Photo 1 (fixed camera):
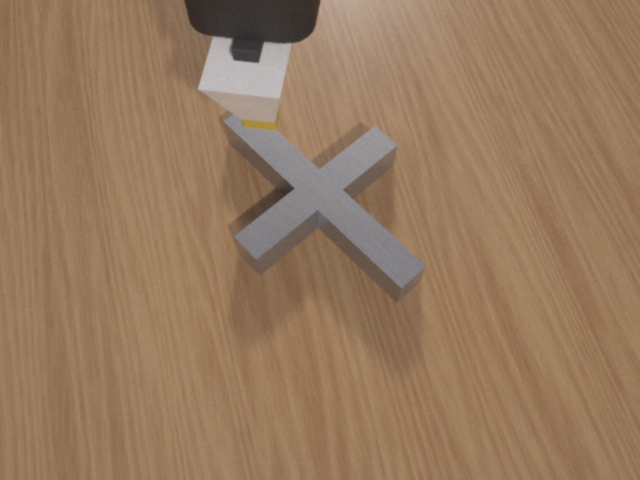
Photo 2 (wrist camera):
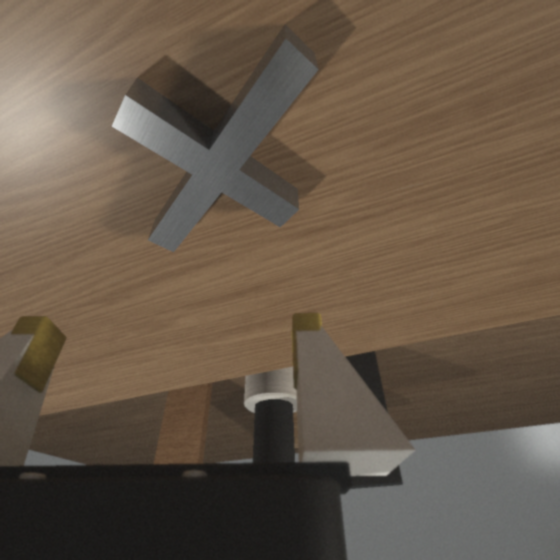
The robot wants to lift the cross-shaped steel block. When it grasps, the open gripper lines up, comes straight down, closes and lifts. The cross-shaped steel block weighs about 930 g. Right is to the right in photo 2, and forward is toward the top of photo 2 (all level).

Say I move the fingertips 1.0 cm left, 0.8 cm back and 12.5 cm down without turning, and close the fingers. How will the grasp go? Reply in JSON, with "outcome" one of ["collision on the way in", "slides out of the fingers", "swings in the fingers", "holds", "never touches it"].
{"outcome": "holds"}
